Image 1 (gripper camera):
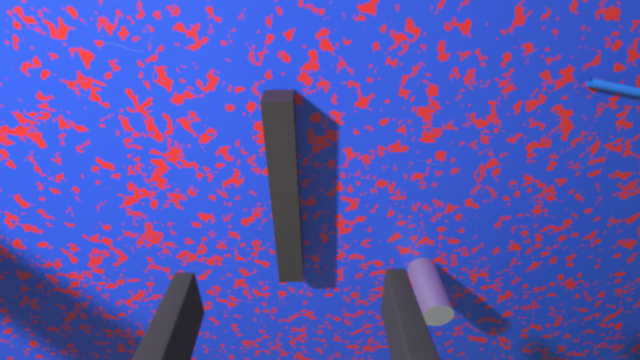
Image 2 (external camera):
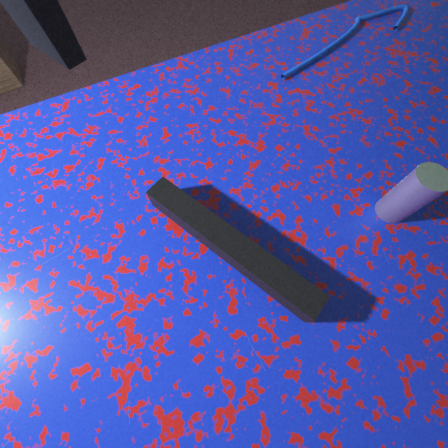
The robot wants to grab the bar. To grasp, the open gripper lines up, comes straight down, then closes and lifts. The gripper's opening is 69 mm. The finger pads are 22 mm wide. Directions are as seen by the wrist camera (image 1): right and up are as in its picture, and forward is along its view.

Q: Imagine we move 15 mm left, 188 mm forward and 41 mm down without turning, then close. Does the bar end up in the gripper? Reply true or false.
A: true
